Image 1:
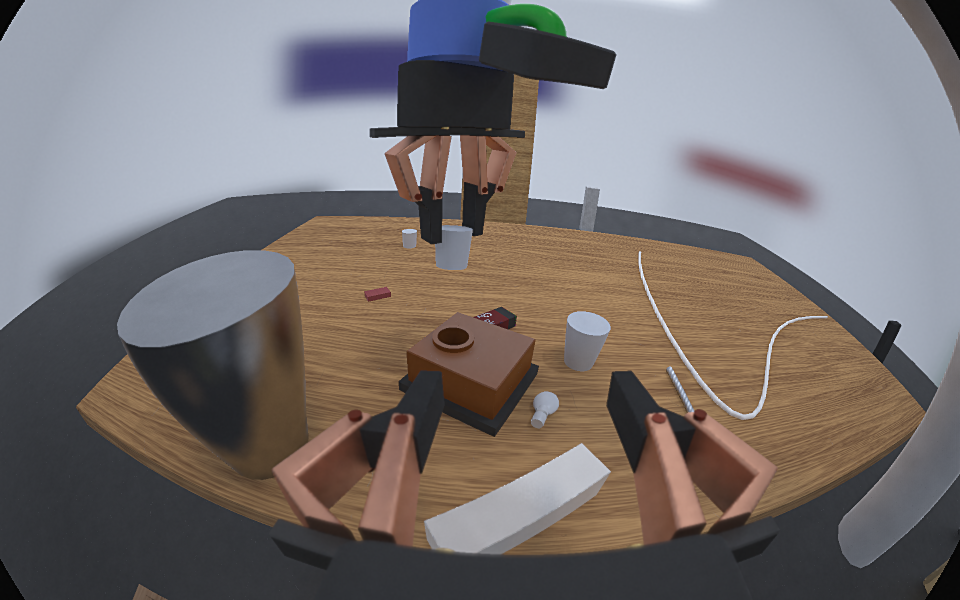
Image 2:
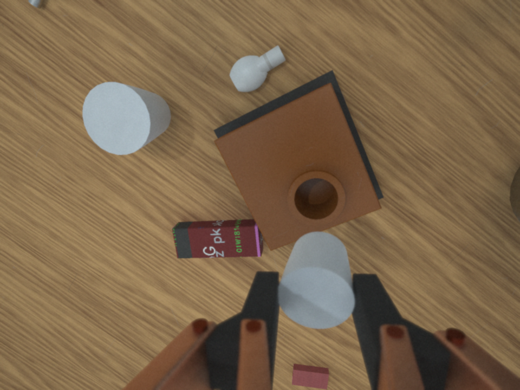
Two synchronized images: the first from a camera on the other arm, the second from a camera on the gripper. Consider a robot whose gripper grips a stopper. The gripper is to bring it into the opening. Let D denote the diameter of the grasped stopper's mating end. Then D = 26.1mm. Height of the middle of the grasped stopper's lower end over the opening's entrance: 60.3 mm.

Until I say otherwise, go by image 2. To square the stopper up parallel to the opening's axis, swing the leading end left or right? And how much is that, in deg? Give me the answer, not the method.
Left, 6 degrees

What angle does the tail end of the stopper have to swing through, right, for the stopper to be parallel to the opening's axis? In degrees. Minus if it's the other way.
6

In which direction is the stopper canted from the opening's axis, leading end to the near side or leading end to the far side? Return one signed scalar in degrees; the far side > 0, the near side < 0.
-5

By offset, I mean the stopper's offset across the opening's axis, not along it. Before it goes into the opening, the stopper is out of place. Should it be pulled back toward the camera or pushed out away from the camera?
Pulled back
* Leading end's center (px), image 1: x=451, y=265
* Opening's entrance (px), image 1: x=453, y=336
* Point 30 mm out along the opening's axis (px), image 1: x=454, y=304
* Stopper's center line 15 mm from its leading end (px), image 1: x=452, y=246
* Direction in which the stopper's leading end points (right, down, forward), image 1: [-0.08, 0.93, 0.35]
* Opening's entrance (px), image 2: x=316, y=199
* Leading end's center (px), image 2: x=319, y=255
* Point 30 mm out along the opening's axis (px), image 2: x=317, y=217
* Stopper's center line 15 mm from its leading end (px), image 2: x=317, y=276
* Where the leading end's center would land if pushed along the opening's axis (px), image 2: x=315, y=208
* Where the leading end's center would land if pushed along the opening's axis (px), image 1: x=449, y=332

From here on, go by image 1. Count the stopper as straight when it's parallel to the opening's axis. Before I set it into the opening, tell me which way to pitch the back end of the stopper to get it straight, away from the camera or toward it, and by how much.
Toward the camera by 8°

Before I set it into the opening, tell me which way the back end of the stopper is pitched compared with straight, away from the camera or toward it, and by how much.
Away from the camera by 8°
